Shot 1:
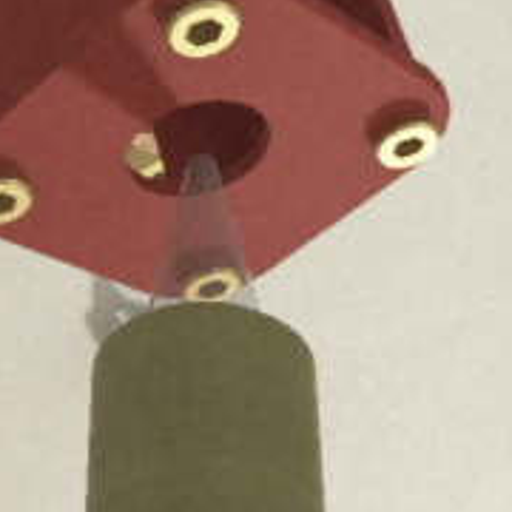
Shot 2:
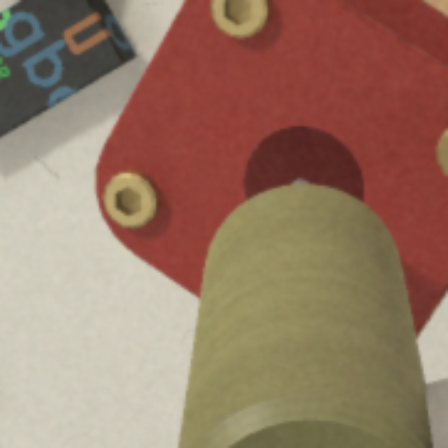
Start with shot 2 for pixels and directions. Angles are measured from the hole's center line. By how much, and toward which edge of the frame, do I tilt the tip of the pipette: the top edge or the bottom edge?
4° toward the bottom edge
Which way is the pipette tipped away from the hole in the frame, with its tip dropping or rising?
rising
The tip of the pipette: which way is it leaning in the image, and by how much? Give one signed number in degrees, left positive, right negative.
15°
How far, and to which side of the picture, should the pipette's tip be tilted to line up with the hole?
15° to the right
